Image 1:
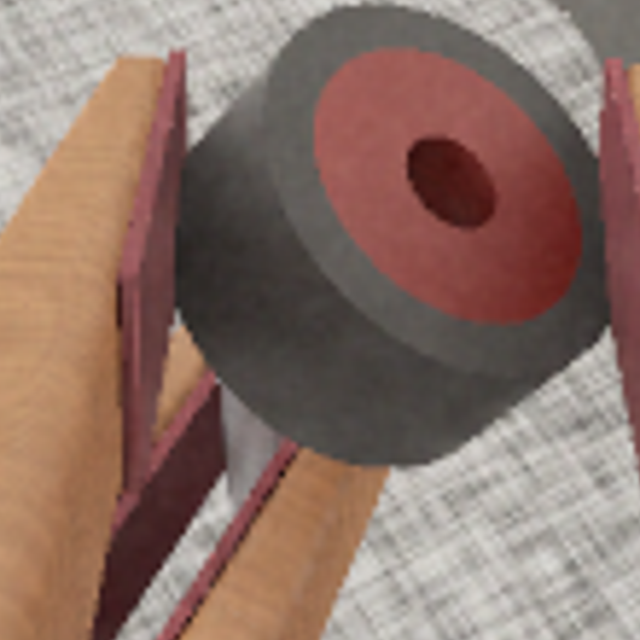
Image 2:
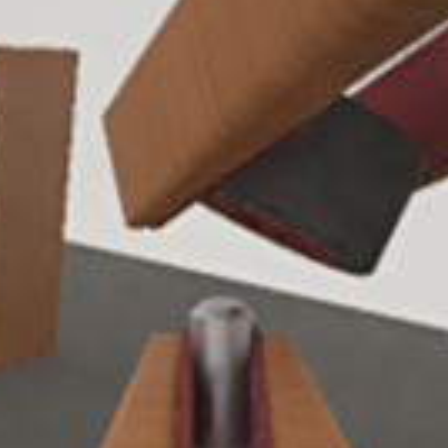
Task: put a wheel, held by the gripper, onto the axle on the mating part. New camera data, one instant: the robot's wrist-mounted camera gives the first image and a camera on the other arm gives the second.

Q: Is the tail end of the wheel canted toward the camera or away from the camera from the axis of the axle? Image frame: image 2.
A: Away
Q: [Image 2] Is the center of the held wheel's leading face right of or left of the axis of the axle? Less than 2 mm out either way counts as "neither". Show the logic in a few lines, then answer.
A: Leading end at (261, 226), axle at (221, 302)
Gap along the axis ≈ 9.9 mm
Pushed straight on, it lands at (260, 297)
Its miss has a component of 38.7 px right
Scale that way ≈ 7.28 px/mm
Offset = 38.7 / 7.28 = 5.3 mm
Final answer: Right
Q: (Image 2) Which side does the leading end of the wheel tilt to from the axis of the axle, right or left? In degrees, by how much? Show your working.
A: Leading end at (261, 226)
10 mm back along its center line: (294, 159)
If it were straight, that would be at (262, 151)
The difference has a component of 32.2 px right
At about 7.41 px/mm, that's 32.2 / 7.41 = 4.3 mm
Its tail end leans asin(4.3 / 10) = 25° that way, so its leading end points left
Final answer: Left, 25°
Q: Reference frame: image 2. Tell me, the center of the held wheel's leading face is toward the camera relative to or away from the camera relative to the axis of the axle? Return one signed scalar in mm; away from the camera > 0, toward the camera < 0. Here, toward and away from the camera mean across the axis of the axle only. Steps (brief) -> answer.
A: Image 2: leading end at (261, 226), axle at (221, 302)
Image 1: leading end at (337, 287), axle at (264, 351)
Let g be the gap along the axis, d the offset away from image 2's camera, and s the offset to the right in image 2
s ≈ 5.3 mm
In image 2 it looks 10.4 mm out along the axis: 0.97 g + 0.24 d = 10.4
In image 1 it looks 6.2 mm across the axis (right is positive): 0.59 d + 0.8 s = 6.2
Solving: g = 9.9 mm, d = 3.3 mm
Final answer: 3.3
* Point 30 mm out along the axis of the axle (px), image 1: (255, 134)
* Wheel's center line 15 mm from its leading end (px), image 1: (436, 196)
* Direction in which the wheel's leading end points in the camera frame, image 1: [-0.53, 0.53, 0.66]
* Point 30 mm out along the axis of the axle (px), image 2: (223, 75)
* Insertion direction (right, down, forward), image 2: [-0.01, 0.96, 0.29]
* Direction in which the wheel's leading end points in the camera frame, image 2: [-0.44, 0.90, 0.00]
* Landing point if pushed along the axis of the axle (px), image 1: (337, 352)
